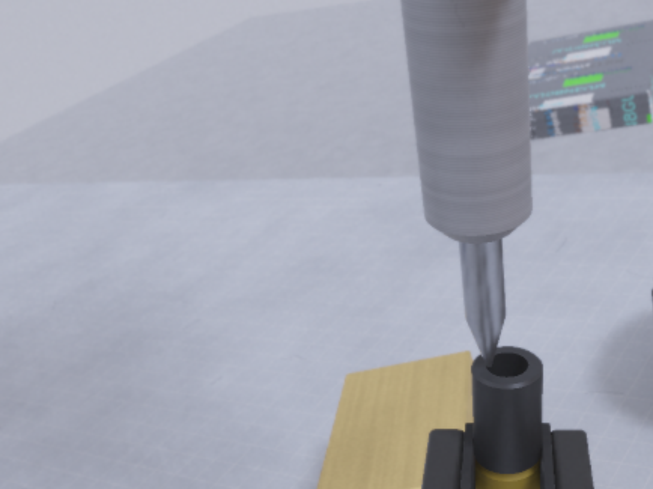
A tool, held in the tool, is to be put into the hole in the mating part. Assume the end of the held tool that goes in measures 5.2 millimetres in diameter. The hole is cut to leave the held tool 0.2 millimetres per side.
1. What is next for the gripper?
Swing the tool's tail end 2° right, pivoting on its leading end. Move the tool 2 mm right. Then push it straight in.
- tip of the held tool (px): (489, 365)
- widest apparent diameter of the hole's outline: 43 px
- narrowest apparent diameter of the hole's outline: 24 px
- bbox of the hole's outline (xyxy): [485, 352, 528, 377]
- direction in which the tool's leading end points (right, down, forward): [0.05, 0.79, 0.61]
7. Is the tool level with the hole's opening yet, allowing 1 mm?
yes
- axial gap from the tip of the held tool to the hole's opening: 0 mm
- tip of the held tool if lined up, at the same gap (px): (507, 363)
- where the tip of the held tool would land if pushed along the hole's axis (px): (489, 366)
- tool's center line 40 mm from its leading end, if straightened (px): (482, 45)
